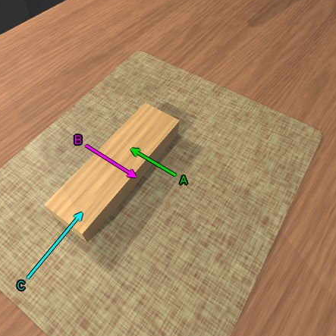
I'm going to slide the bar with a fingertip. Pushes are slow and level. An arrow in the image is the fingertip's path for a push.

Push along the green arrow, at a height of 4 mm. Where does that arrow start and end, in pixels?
From (175, 175) to (132, 149)

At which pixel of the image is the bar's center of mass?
(119, 165)

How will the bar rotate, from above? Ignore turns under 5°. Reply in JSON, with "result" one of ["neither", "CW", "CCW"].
{"result": "CCW"}
